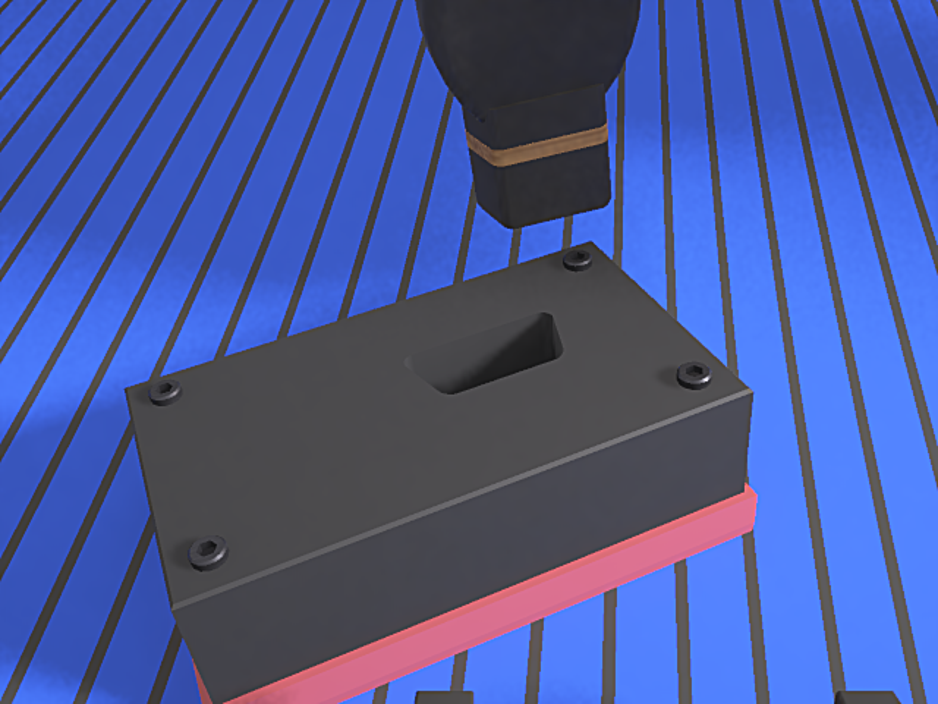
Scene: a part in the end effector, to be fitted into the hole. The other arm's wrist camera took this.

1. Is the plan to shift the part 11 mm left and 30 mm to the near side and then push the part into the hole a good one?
Not yet. Swing the part's rear end 3 degrees right, pivoting on its tip. Turn it 11 degrees counterclockwise, as seen from its rear end. Then make that move, and guide it straight in.
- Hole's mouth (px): [490, 354]
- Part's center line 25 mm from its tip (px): [534, 54]
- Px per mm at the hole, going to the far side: 4.3
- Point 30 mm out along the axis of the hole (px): [469, 161]
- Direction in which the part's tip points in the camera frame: [0.15, 0.78, 0.61]
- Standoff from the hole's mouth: 7 mm
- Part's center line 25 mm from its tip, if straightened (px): [542, 52]
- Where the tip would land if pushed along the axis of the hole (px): [552, 239]
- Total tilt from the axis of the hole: 3 degrees
